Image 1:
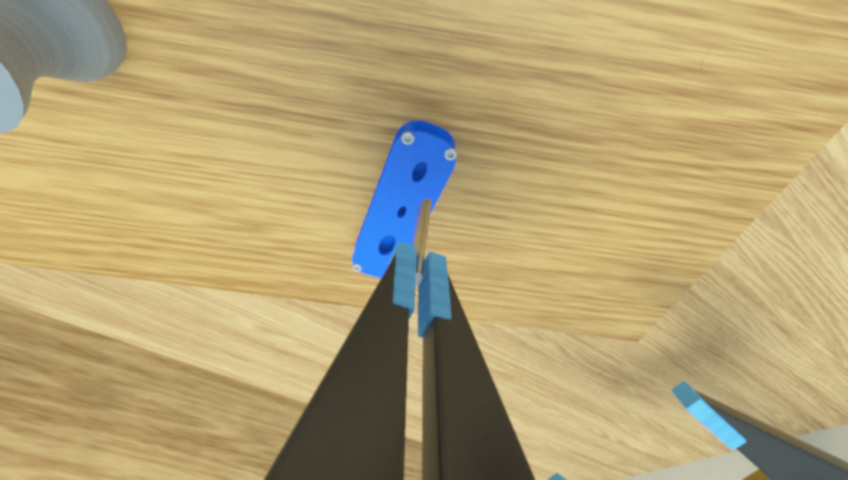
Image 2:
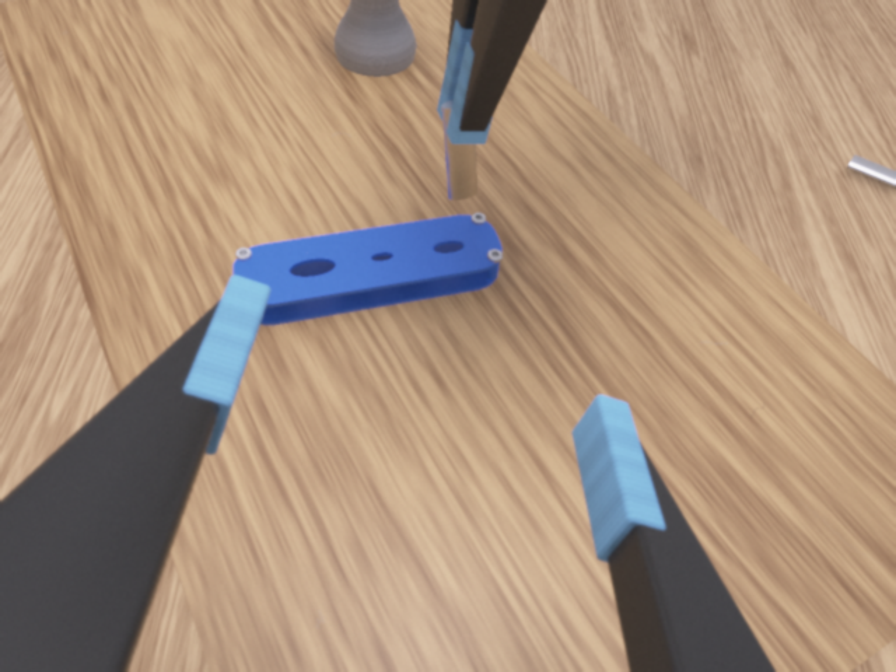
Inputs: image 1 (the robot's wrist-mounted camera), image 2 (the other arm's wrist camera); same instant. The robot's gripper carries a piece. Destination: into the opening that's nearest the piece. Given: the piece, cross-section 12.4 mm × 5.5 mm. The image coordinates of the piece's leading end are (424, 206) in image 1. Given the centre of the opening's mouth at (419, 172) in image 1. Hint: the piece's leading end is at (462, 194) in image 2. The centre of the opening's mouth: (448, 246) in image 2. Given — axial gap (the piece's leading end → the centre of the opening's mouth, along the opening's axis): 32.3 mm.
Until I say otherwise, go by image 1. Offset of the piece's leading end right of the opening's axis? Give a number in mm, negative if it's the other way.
4
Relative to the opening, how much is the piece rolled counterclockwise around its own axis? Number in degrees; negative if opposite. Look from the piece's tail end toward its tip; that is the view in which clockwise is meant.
-1.0
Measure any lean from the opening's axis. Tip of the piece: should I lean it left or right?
Left.
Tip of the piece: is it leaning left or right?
Right.
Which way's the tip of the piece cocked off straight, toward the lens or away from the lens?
Toward
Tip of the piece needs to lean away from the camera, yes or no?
Yes
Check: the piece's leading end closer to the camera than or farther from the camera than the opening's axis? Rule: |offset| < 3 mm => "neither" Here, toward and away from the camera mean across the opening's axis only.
neither
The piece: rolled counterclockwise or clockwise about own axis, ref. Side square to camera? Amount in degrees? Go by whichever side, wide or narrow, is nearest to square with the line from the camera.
16.0° clockwise
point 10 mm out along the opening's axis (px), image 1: (418, 183)
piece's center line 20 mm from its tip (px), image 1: (420, 237)
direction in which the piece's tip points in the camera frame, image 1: [0.10, -0.75, 0.66]
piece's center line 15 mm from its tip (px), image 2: (461, 166)
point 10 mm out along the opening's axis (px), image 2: (450, 229)
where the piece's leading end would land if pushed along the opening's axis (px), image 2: (457, 250)
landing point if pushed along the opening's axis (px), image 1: (427, 170)
